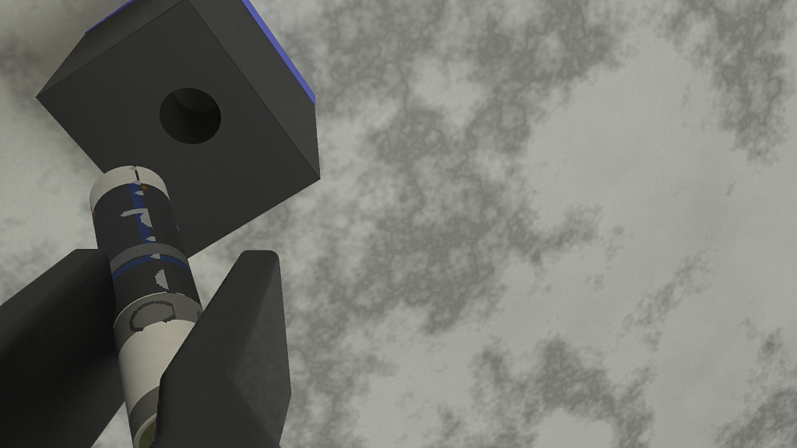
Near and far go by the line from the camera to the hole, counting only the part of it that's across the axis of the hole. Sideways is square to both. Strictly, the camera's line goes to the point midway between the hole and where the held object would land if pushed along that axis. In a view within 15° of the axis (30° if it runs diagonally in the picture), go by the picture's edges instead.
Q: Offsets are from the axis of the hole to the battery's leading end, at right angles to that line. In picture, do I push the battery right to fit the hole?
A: Yes
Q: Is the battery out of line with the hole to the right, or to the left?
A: left
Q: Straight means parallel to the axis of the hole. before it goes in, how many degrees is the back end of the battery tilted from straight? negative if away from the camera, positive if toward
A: -3°
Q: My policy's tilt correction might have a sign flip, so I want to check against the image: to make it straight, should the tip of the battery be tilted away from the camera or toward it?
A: The tip should be tilted away from the camera.
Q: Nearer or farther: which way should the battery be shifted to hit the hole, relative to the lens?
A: Farther
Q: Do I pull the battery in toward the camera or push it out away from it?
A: Push it out away from the camera, 7.1 mm.
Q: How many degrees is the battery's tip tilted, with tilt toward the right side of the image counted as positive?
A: -18°
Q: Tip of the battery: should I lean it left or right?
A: Right.
